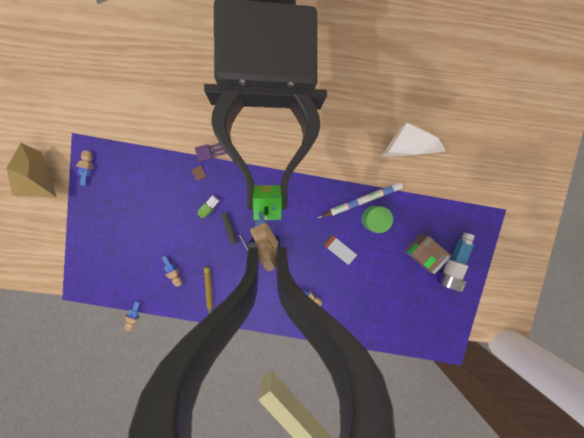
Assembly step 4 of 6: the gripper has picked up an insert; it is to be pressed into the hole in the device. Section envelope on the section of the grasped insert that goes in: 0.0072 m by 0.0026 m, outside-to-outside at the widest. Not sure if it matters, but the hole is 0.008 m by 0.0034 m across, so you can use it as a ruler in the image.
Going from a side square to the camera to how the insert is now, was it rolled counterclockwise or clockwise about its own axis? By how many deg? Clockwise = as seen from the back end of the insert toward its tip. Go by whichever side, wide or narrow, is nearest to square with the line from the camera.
Unclear from this view: probably between 1.0 degrees clockwise and 26.0 degrees counterclockwise. A closer look or another angle would help.

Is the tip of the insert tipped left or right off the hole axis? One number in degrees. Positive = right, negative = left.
-5.6

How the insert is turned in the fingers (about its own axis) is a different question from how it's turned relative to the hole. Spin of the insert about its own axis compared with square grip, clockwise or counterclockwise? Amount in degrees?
Can't tell exactly from this view: somewhere between 15.0 degrees counterclockwise and 42.0 degrees counterclockwise. I'd look again from closer, or from another side.

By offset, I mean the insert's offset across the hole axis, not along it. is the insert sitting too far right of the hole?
no

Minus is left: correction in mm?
3.6 mm

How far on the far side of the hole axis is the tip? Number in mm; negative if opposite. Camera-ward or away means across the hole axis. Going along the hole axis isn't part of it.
3.0

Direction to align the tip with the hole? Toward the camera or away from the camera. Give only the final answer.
Toward

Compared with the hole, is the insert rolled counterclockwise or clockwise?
Counterclockwise

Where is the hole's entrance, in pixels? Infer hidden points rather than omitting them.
(266, 210)

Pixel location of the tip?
(261, 215)

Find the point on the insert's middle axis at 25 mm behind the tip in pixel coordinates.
(264, 236)

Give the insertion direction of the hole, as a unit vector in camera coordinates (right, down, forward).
[-0.08, -0.53, 0.85]

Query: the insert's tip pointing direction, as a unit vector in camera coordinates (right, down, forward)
[-0.17, -0.52, 0.84]

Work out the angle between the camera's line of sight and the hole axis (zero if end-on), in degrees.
30.6

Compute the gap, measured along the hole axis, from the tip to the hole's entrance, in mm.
1.5

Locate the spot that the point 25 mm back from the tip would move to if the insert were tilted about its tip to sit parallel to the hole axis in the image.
(260, 236)

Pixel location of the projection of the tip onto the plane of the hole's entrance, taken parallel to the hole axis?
(261, 214)
